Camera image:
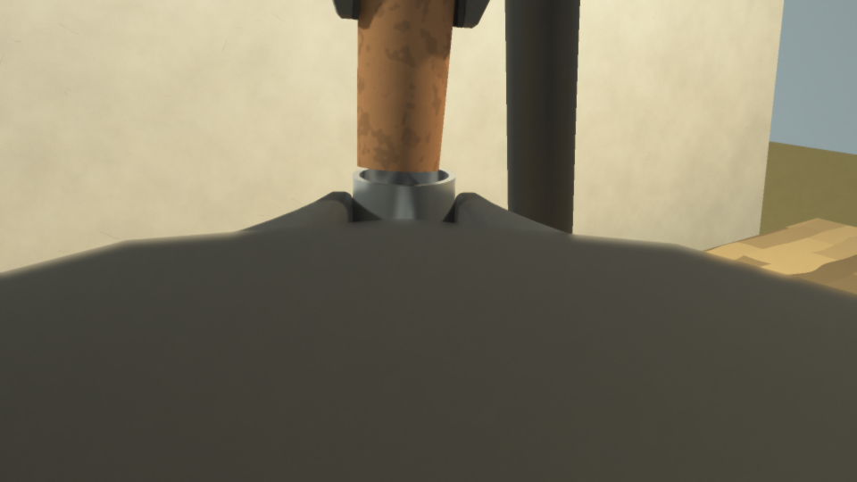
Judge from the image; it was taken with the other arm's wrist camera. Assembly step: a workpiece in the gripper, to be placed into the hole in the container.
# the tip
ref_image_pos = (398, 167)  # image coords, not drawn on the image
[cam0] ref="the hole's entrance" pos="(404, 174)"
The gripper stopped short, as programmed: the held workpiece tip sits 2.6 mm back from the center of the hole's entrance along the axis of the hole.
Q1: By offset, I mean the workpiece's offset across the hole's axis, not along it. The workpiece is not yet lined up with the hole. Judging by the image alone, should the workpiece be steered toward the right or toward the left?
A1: Toward the right
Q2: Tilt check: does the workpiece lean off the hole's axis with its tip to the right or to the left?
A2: Left
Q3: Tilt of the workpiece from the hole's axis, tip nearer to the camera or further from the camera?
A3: Nearer
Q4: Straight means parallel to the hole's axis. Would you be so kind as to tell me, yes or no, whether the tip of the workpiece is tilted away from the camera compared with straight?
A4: No
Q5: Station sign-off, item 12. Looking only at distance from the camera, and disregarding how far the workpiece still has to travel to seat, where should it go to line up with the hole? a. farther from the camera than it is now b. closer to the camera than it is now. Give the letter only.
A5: a
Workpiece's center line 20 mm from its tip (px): (402, 82)
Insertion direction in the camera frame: [-0.01, 0.95, 0.30]
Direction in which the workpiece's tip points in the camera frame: [-0.06, 0.98, 0.19]
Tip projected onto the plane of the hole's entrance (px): (398, 177)
